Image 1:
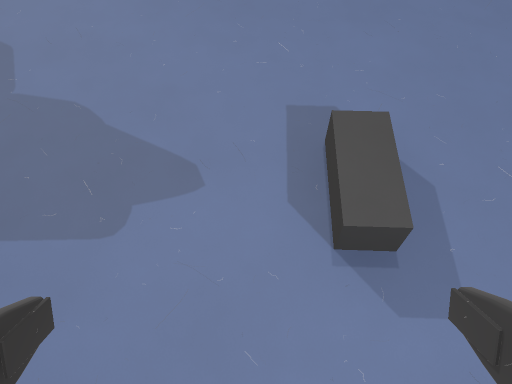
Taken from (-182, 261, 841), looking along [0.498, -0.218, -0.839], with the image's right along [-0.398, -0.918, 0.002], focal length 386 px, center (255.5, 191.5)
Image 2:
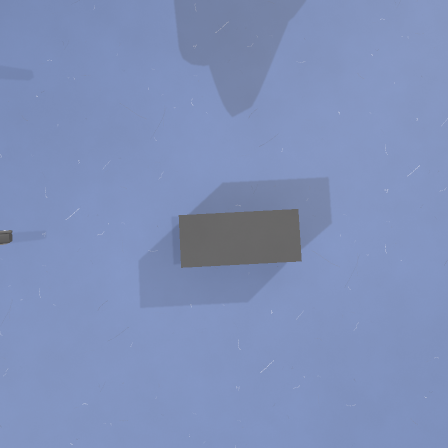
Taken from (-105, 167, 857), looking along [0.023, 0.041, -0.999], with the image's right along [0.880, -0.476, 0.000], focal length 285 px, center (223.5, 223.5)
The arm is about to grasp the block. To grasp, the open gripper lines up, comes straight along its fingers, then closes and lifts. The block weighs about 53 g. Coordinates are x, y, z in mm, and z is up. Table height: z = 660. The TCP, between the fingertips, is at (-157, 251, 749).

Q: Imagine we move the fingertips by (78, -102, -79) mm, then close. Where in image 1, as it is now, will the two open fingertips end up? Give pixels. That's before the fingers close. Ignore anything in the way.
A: (281, 151) and (446, 149)

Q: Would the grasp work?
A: Yes.
